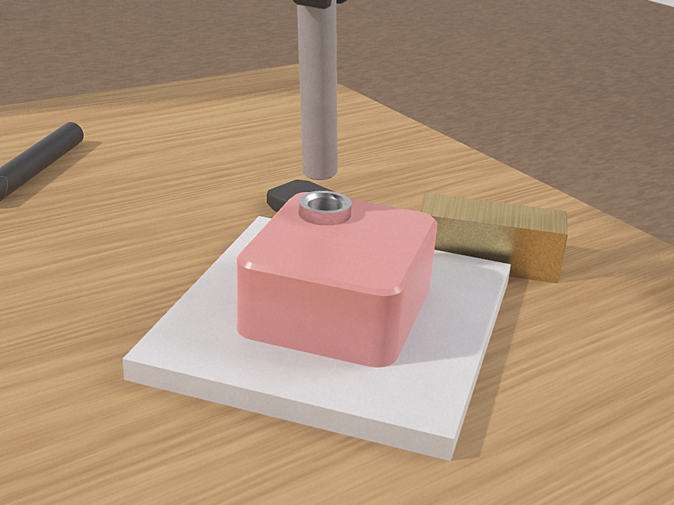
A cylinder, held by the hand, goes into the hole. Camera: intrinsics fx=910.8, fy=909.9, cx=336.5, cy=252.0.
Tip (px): (320, 173)
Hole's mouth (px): (325, 201)
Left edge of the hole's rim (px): (307, 200)
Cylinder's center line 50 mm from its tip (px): (317, 44)
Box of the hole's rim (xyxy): [307, 194, 343, 209]
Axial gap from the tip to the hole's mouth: 9.5 mm
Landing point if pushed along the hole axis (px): (319, 196)
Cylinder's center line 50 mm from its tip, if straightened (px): (326, 41)

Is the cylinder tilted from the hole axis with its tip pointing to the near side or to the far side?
Far side

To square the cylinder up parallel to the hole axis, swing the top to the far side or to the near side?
Far side

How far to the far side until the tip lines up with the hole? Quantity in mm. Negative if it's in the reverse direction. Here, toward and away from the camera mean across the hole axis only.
-4.6

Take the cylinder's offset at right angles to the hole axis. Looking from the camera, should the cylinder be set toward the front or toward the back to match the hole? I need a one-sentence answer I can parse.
It should be set toward the front.

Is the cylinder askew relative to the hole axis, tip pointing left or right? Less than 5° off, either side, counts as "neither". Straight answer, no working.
neither
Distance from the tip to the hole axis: 5.2 mm
